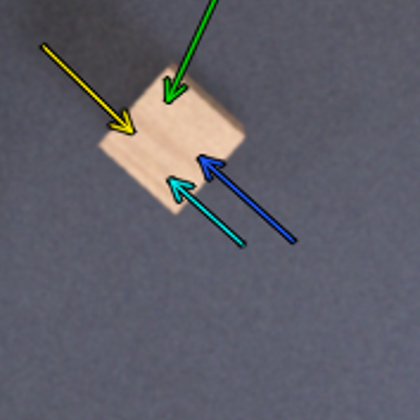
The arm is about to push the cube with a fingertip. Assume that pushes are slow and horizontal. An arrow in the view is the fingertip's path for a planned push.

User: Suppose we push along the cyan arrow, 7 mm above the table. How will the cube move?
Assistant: It slides, and turns clockwise by about 45° (seen from above).
